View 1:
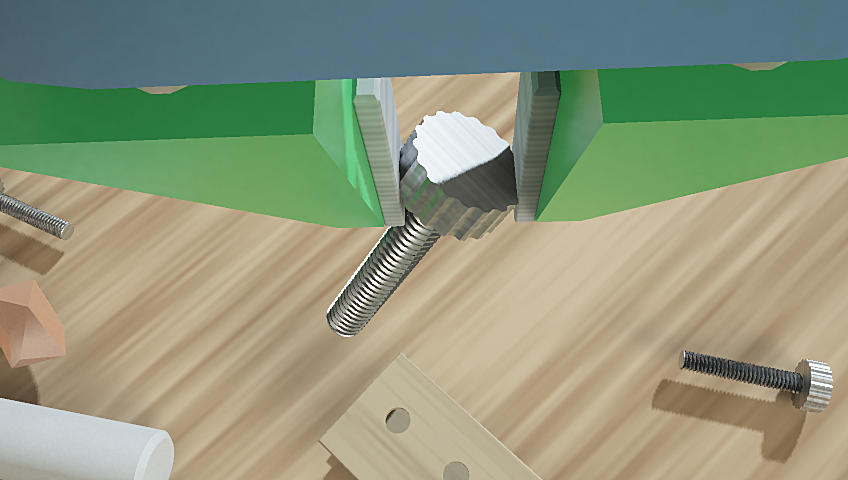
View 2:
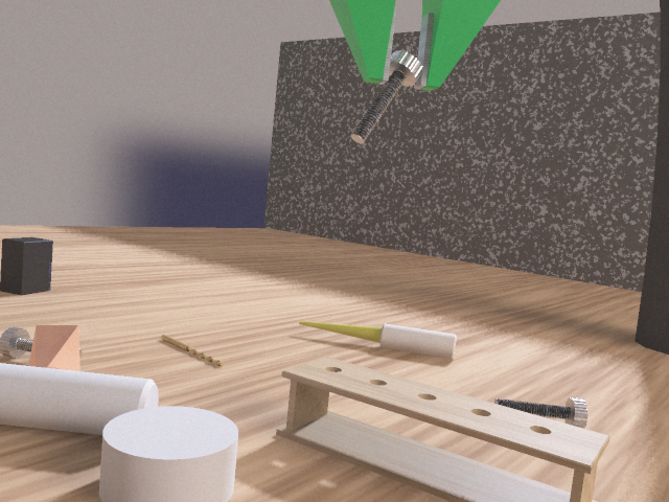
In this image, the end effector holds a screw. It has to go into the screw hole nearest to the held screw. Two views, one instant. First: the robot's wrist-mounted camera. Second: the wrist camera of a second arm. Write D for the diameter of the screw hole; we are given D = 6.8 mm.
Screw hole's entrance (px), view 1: (397, 420)
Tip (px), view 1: (343, 320)
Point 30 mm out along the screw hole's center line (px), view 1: (385, 400)
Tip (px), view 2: (356, 139)
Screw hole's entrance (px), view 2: (333, 369)
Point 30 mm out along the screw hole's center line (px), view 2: (341, 295)
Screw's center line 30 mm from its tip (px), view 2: (396, 80)
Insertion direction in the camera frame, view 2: [-0.10, 0.99, 0.10]
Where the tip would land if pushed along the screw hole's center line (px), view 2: (332, 368)
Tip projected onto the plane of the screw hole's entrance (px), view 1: (397, 415)

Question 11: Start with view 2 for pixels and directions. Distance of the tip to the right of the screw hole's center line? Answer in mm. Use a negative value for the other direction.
0

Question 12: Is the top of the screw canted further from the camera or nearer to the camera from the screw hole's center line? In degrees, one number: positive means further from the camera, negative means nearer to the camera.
21

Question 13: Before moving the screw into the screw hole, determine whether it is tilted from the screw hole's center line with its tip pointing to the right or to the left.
Left

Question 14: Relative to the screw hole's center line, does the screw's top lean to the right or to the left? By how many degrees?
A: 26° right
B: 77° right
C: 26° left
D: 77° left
A

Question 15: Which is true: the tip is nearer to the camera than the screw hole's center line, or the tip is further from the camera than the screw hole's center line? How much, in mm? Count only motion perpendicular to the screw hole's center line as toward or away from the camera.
Further, 1 mm

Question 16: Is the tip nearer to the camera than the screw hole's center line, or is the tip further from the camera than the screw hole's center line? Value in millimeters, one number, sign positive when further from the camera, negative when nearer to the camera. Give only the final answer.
1
